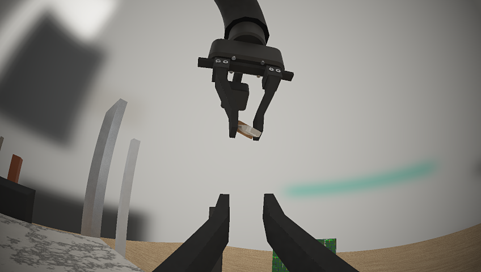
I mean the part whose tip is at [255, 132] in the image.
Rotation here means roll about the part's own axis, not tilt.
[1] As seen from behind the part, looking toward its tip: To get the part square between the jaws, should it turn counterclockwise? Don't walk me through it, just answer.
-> No
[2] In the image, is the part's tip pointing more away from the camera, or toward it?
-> Toward
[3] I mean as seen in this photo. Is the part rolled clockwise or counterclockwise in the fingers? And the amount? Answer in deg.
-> Clockwise, 21°
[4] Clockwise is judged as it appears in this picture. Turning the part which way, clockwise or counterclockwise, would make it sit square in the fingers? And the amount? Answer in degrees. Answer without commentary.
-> Counterclockwise, 21°
